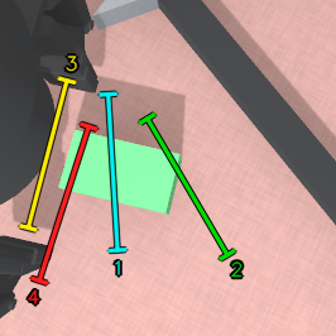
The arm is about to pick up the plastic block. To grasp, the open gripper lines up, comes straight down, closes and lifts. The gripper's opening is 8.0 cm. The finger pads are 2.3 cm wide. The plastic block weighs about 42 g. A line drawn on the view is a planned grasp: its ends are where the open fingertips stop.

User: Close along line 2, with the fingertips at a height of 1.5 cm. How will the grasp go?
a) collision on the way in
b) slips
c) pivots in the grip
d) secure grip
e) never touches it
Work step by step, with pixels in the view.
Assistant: Open fingertips: (147, 118) and (227, 254)
Way in: clear.
The fingers overlap it by 1.5 cm from their tips.
They meet a corner or a slope.
That's too steep for friction to hold.
Answer: b
